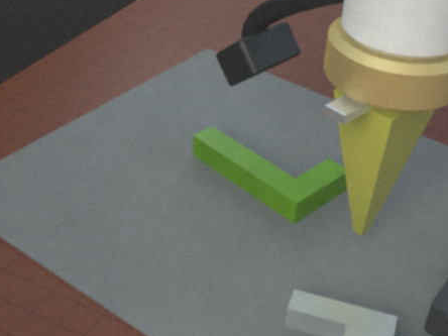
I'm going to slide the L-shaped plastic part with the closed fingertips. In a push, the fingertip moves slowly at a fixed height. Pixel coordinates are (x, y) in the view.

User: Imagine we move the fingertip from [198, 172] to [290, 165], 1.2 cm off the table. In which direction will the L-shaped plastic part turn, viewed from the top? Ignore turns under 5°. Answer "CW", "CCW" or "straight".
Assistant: CW
